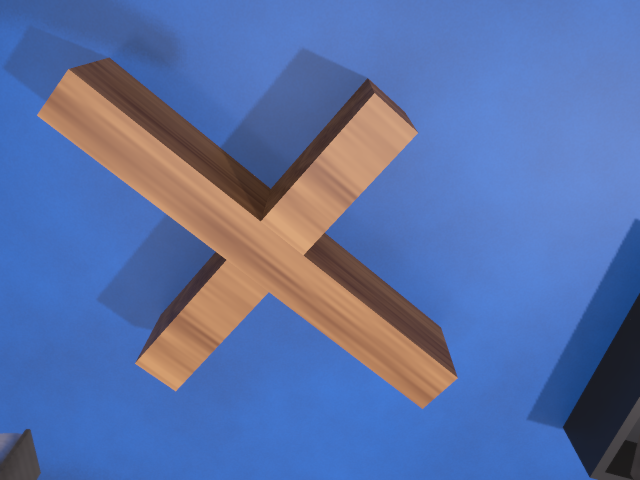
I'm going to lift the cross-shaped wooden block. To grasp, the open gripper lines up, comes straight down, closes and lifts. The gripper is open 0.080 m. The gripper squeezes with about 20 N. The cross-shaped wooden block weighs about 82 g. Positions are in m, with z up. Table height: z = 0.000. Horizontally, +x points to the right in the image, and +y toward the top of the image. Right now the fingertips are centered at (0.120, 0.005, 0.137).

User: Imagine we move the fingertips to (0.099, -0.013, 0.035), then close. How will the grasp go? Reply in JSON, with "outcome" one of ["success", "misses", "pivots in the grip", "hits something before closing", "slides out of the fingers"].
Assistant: {"outcome": "misses"}

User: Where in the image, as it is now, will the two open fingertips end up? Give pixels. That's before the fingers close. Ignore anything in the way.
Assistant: (128, 263) and (392, 262)

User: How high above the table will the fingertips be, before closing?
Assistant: 0.035 m
